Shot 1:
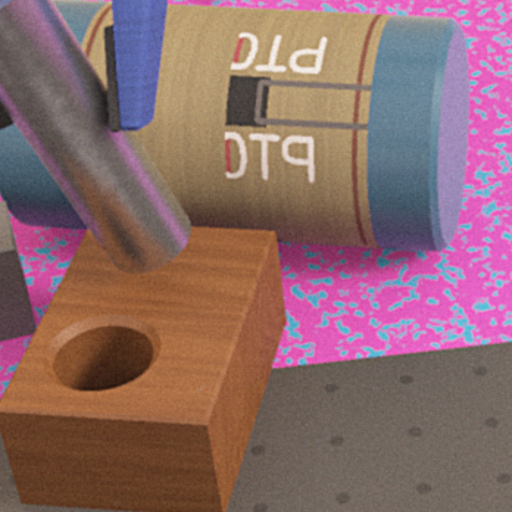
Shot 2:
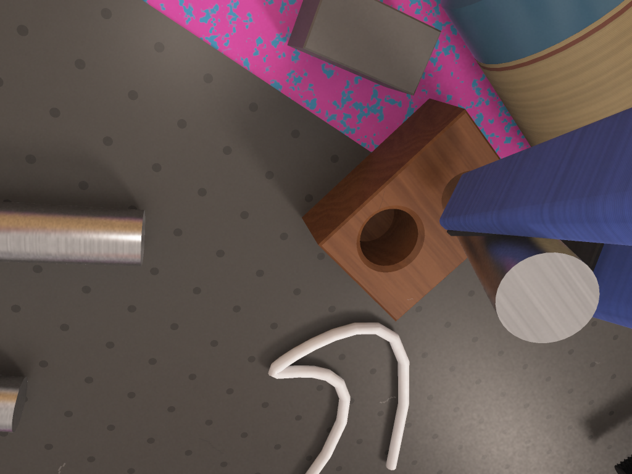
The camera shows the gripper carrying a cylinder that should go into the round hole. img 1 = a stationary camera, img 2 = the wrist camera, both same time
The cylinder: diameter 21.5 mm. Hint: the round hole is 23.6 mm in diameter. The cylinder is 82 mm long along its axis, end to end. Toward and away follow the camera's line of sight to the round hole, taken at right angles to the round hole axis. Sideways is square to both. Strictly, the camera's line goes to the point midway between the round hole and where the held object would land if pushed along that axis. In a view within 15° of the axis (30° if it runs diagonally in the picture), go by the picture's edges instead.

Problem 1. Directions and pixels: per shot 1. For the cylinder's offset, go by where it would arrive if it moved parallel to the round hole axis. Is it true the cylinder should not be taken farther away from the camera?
Yes

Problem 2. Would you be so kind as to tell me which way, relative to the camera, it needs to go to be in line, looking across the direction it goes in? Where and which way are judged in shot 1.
Toward the camera

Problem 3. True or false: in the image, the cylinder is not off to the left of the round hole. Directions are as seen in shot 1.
True

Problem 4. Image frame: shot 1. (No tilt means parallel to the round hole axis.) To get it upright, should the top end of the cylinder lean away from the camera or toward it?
away

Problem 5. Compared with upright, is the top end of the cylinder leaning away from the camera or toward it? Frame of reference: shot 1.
toward

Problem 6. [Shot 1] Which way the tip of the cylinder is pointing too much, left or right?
It points too much to the right.

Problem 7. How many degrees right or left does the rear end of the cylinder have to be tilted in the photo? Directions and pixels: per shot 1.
17° right.
